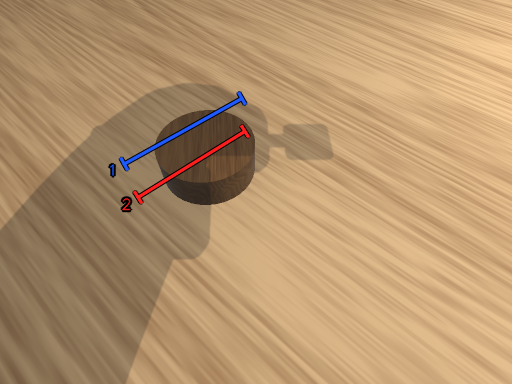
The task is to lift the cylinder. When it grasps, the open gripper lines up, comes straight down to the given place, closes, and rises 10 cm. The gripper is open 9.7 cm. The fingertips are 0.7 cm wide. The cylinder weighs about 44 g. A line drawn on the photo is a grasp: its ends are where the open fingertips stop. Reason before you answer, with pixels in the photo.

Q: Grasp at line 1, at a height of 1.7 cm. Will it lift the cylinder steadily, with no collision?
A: Open fingertips: [124, 164] and [241, 98]
Way in: clear.
The fingers overlap it by 0.7 cm from their tips.
They meet a corner or a slope.
That's too steep for friction to hold.
Answer: No.
